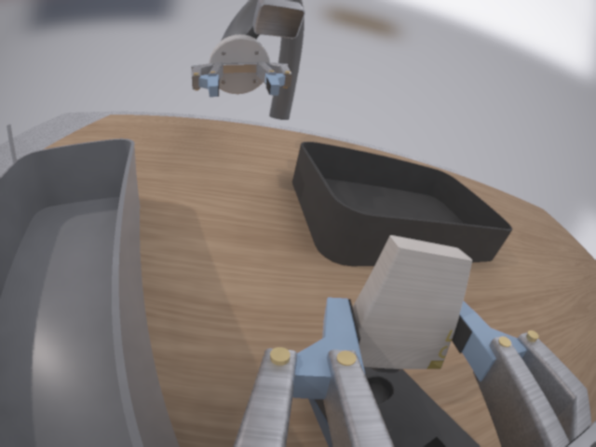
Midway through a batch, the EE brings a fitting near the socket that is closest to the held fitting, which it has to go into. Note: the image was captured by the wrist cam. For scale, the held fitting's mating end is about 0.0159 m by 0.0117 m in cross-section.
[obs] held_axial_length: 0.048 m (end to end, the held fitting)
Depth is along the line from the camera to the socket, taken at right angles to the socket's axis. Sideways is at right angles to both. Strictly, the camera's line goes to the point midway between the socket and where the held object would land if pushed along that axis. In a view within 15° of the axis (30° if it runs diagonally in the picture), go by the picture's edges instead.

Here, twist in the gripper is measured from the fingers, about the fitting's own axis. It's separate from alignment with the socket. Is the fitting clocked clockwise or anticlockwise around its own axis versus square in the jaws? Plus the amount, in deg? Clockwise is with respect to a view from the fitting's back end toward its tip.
Clockwise, 4°

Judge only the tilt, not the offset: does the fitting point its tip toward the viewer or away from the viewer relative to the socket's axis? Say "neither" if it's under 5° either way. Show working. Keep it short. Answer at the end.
Tip at (384, 362)
30 mm back along its center line: (413, 298)
If it were straight, that would be at (409, 298)
The difference has a component of 1.8 px away from the viewer
At about 1.46 px/mm, that's 1.8 / 1.46 = 1.2 mm
Its back end leans asin(1.2 / 30) = 2° that way, so its tip points toward the viewer
Answer: neither

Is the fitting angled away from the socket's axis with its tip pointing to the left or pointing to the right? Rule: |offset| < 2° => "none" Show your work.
Tip at (384, 362)
30 mm back along its center line: (413, 298)
If it were straight, that would be at (409, 298)
The difference has a component of 4.3 px to the right
At about 2.94 px/mm, that's 4.3 / 2.94 = 1.5 mm
Its back end leans asin(1.5 / 30) = 3° that way, so its tip points to the left
Answer: Left

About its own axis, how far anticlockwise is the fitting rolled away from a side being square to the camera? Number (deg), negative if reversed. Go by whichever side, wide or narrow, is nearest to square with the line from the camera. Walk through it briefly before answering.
Across its tip, its midline runs from (366, 360) to (401, 363)
Square to the camera, that would run from (367, 354) to (401, 369)
So it's rolled about 29° anticlockwise
Answer: 29

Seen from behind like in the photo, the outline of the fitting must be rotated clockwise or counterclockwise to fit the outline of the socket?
counterclockwise

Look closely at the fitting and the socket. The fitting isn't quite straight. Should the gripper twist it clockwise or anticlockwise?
anticlockwise
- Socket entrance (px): (374, 389)
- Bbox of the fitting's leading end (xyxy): [366, 352, 402, 372]
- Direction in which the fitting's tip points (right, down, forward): [-0.16, 0.95, 0.28]
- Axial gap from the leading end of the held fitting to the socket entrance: 18.1 mm
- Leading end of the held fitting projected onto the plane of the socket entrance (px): (372, 389)
